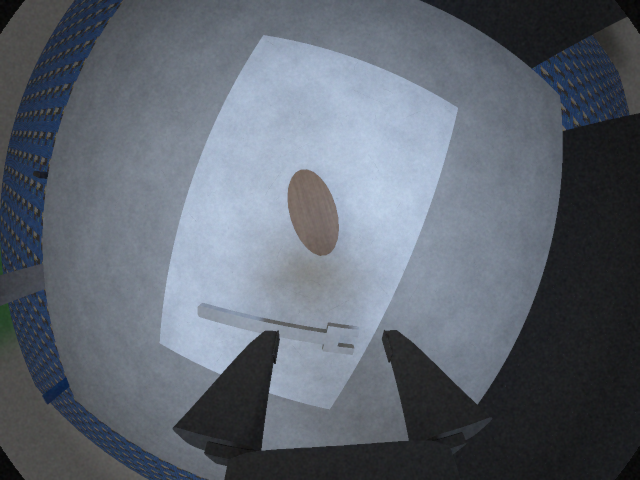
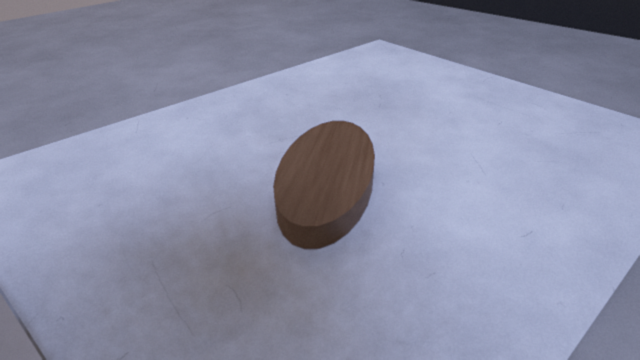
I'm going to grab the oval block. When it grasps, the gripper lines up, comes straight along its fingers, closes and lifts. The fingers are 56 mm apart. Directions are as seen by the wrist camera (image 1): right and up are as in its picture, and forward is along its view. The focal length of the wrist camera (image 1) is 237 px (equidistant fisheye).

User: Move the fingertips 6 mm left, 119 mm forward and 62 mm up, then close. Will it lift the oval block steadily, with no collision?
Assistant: Yes

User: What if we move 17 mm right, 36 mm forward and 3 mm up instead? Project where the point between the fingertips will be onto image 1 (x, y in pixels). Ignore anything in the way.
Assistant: (354, 311)

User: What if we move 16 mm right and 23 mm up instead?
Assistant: (363, 295)

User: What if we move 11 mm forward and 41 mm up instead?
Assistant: (331, 257)

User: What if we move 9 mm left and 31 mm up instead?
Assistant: (314, 280)
